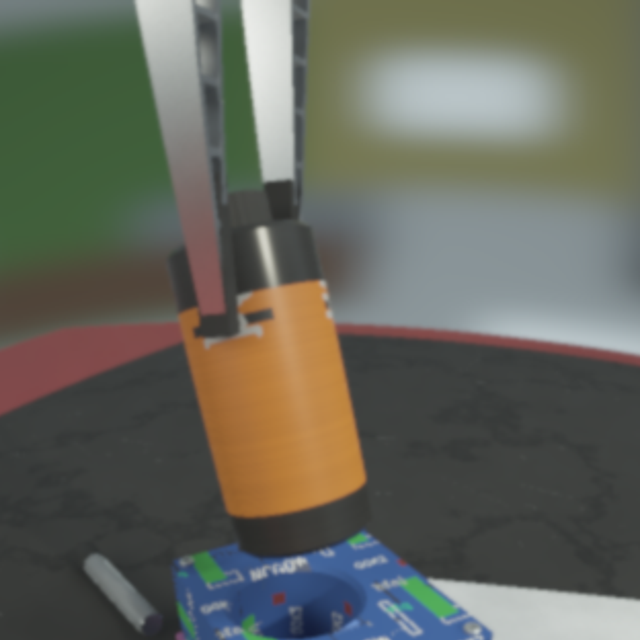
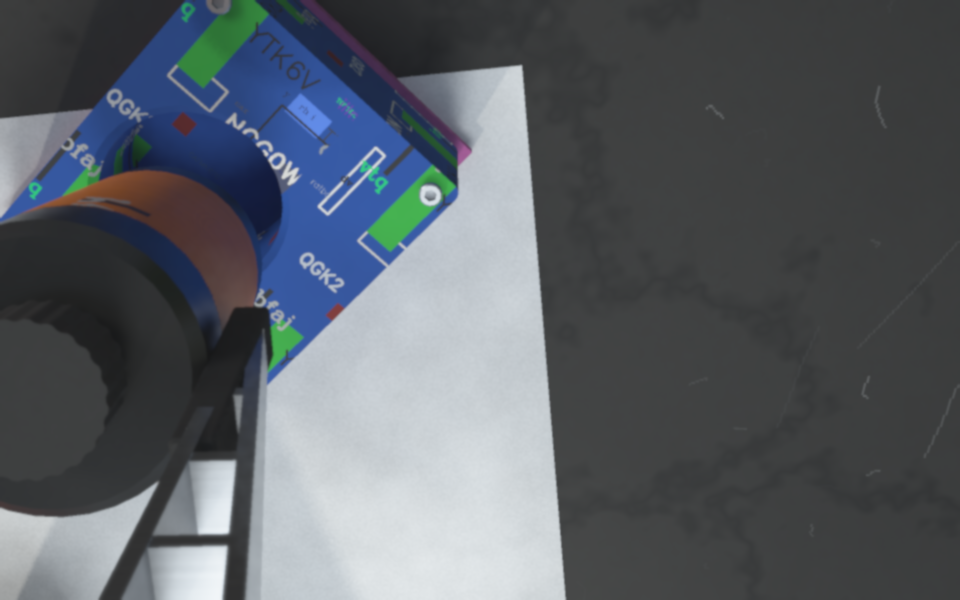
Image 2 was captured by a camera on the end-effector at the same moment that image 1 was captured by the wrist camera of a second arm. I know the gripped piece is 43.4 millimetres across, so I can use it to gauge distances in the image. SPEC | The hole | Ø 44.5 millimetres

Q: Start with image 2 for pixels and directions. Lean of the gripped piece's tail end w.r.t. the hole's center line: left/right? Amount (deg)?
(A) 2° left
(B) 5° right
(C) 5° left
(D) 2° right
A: B
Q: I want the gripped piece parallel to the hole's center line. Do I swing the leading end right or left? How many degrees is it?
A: 5° right
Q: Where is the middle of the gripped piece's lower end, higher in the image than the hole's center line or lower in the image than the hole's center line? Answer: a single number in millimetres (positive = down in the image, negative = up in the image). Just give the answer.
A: +5
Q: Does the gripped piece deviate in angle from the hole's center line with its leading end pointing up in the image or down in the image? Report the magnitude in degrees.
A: 12° down
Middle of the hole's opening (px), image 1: (294, 598)
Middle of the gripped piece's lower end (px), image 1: (305, 534)
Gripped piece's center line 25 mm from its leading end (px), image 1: (287, 458)
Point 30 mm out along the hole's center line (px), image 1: (289, 517)
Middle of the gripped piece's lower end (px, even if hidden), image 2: (164, 263)
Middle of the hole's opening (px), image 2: (188, 204)
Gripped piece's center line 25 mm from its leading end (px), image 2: (142, 284)
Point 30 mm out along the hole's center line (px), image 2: (158, 249)
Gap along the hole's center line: 25 mm
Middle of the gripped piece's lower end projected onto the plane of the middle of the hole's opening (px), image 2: (189, 224)
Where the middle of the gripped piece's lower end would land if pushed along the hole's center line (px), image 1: (308, 601)
